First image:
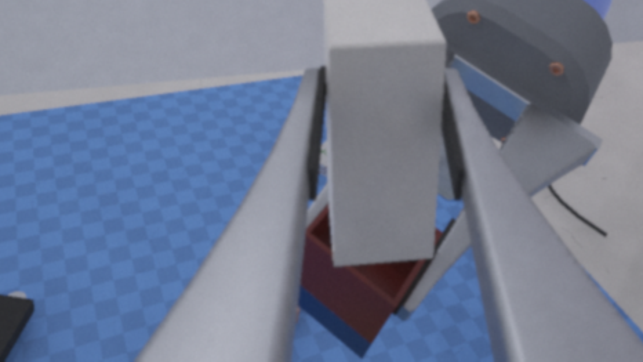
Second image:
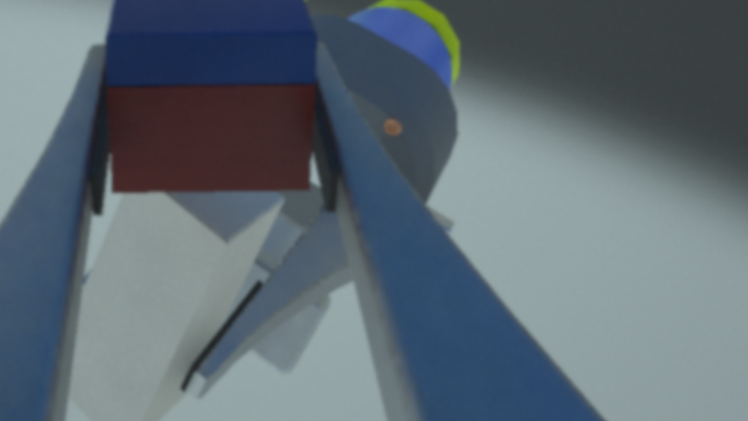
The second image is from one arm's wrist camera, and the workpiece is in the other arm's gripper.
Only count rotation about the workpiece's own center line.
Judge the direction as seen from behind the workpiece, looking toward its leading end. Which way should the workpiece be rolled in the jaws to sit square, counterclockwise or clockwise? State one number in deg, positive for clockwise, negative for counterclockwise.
6
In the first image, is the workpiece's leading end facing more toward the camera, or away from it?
Away
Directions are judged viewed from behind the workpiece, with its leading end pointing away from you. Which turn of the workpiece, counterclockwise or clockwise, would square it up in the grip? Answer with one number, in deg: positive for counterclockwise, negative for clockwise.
-6
